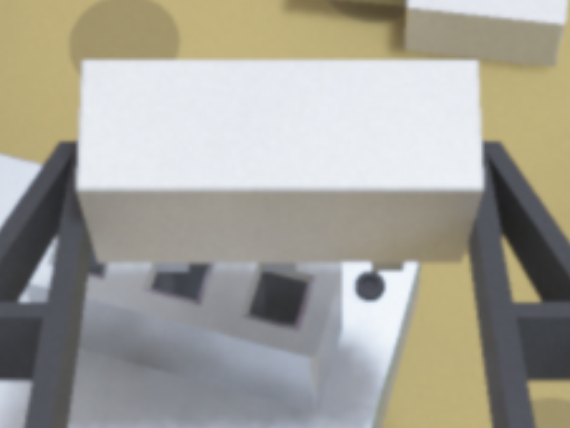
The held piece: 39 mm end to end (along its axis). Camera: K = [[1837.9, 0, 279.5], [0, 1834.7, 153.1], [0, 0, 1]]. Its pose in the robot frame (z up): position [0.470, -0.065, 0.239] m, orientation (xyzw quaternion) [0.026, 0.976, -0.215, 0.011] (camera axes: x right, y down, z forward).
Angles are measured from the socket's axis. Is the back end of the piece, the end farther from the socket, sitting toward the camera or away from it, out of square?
Toward the camera

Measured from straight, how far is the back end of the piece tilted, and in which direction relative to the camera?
4°, toward the camera

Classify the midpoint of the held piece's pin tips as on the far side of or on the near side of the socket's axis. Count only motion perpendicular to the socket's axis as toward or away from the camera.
Near side
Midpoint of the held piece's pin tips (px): (279, 256)

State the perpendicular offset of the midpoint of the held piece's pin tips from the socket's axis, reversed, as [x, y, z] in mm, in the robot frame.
[11.9, -3.2, 0.0]

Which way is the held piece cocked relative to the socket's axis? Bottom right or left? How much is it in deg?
Left, 1°

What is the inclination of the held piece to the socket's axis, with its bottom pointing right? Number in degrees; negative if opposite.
-1

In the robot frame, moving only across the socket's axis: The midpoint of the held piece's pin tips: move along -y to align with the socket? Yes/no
Yes
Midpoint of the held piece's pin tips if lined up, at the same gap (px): (172, 236)

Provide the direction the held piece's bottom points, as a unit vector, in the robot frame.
[0.03, -0.06, -1.00]
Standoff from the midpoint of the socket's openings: 0.0107 m

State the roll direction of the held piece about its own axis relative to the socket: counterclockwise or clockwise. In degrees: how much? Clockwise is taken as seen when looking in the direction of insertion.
Counterclockwise, 16°

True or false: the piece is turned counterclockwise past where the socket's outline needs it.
True
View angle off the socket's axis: 22°
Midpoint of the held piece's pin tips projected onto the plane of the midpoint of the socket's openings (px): (282, 289)
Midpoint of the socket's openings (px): (180, 270)
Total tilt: 4°
